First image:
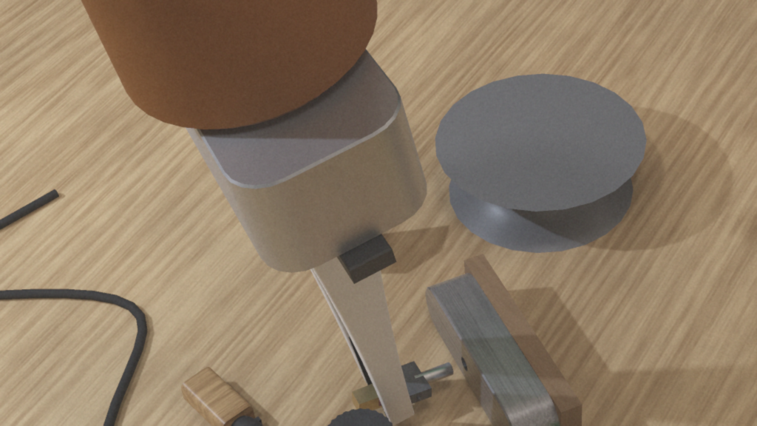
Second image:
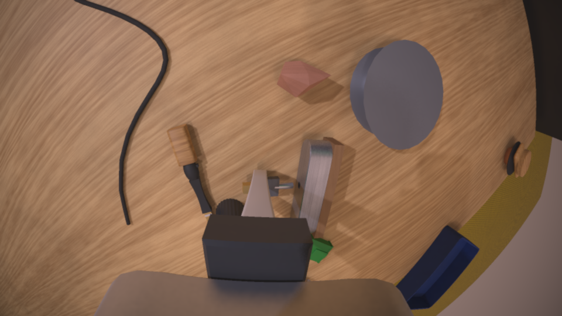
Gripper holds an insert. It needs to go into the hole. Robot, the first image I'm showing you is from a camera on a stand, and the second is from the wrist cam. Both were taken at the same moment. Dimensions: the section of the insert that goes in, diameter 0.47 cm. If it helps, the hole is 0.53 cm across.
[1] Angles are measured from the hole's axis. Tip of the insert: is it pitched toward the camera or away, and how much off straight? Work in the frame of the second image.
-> Away, 2°

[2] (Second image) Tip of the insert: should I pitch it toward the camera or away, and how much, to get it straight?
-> Toward, 2°

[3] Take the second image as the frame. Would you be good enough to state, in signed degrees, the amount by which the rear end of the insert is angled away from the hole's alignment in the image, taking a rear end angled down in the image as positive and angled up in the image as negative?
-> +4°

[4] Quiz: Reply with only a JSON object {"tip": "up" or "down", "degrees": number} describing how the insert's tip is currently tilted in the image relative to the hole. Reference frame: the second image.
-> {"tip": "up", "degrees": 4}
